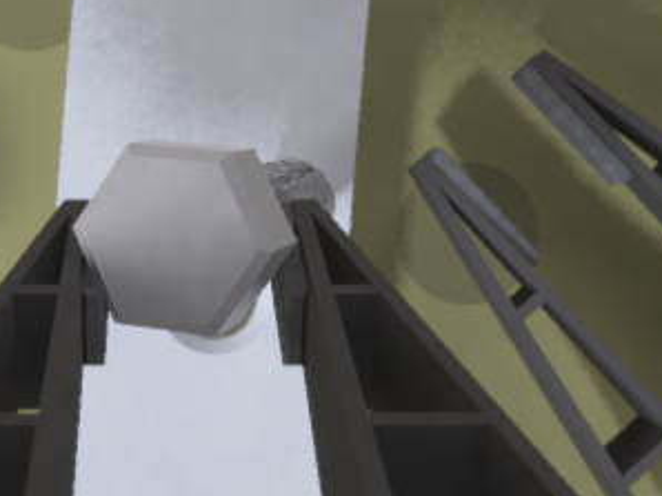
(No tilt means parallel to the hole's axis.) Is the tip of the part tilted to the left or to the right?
The tip is tilted to the right.
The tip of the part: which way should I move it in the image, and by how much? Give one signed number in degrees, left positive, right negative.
18°
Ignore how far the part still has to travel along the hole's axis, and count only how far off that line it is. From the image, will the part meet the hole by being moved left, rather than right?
Yes
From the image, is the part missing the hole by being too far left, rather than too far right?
No
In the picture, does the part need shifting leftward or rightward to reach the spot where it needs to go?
It needs shifting leftward.
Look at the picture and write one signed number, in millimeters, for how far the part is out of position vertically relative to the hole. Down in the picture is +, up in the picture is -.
-12 mm
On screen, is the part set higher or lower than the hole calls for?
higher
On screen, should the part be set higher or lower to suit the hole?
lower
